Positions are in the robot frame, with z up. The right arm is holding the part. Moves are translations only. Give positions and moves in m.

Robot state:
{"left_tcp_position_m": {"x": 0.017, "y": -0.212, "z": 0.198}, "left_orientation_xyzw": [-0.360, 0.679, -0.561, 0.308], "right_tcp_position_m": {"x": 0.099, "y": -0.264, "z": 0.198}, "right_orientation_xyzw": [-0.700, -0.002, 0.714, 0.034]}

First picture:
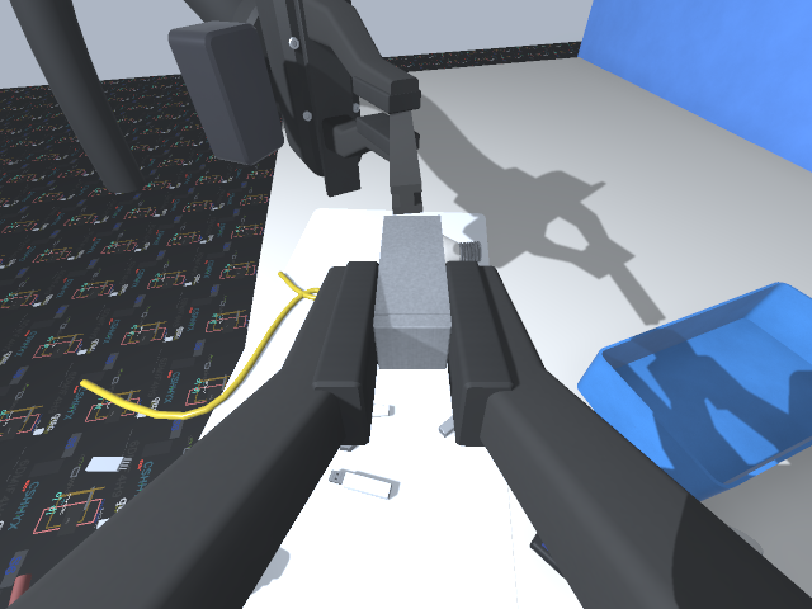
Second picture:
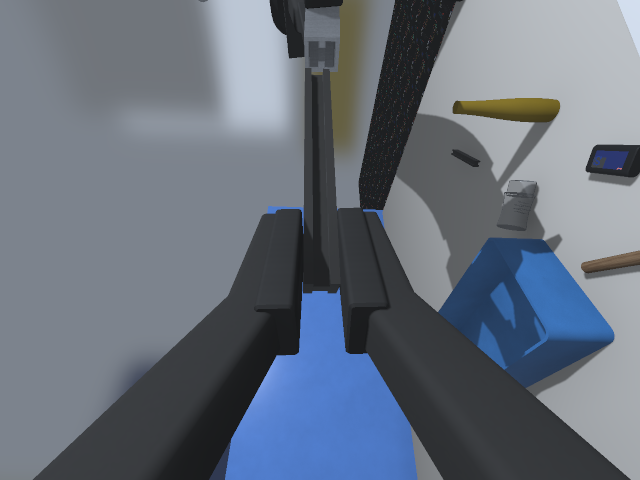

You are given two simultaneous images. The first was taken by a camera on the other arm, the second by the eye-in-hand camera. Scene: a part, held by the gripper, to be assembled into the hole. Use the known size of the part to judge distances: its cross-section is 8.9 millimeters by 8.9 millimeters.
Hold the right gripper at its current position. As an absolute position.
{"x": 0.099, "y": -0.264, "z": 0.198}
